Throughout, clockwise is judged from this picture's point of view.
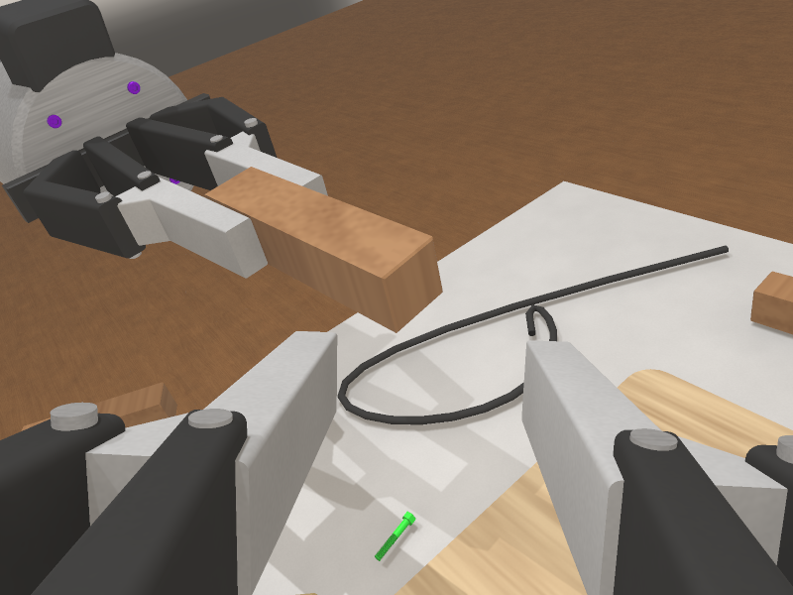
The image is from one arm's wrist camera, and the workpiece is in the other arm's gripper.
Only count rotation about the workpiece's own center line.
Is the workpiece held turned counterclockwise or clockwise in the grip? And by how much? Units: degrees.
Counterclockwise, 2 degrees
